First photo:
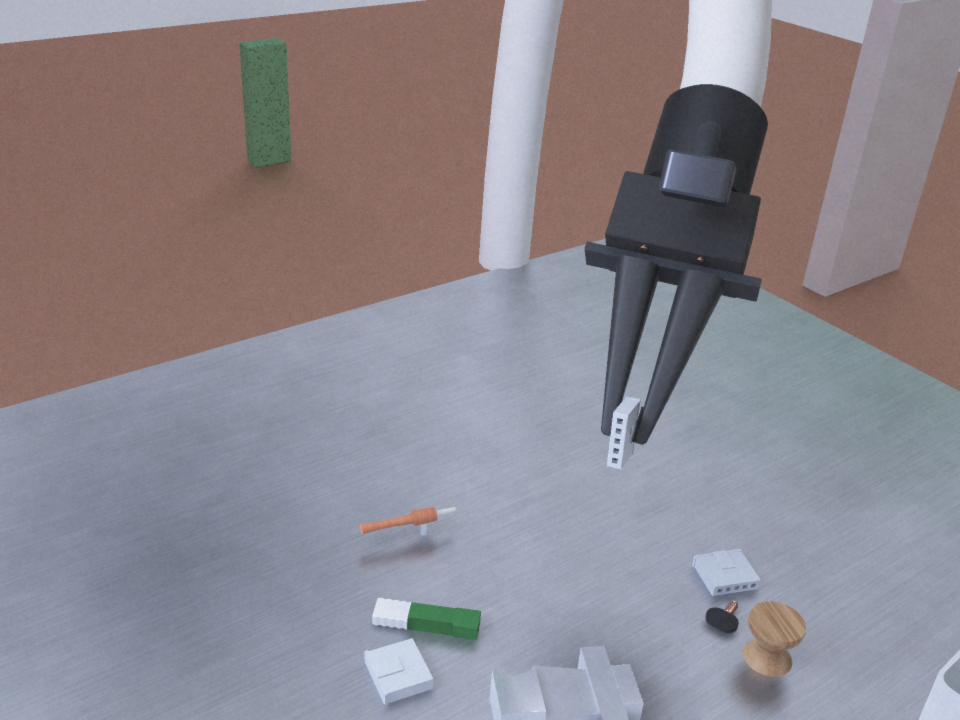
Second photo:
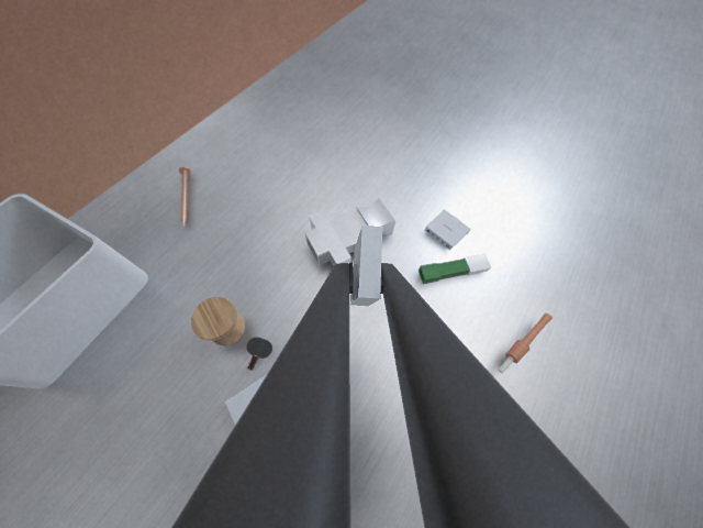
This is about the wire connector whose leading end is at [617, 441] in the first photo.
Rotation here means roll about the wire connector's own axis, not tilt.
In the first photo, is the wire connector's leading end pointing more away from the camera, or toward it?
toward
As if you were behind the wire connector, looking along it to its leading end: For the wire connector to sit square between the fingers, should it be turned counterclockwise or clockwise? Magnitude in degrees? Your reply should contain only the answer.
4 degrees counterclockwise
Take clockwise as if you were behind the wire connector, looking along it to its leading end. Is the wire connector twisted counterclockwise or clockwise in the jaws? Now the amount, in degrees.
4 degrees clockwise
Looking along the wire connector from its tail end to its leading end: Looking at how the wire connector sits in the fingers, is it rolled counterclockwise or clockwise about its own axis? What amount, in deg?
4 degrees clockwise
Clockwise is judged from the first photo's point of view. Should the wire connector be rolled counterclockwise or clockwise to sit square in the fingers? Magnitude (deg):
4 degrees clockwise
